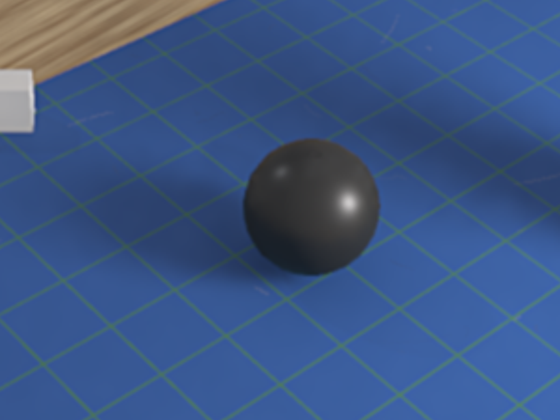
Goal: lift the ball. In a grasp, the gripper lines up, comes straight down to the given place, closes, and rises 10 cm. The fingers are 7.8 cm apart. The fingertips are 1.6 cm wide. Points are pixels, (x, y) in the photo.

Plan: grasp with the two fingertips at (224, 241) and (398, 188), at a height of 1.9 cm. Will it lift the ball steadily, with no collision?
Yes.
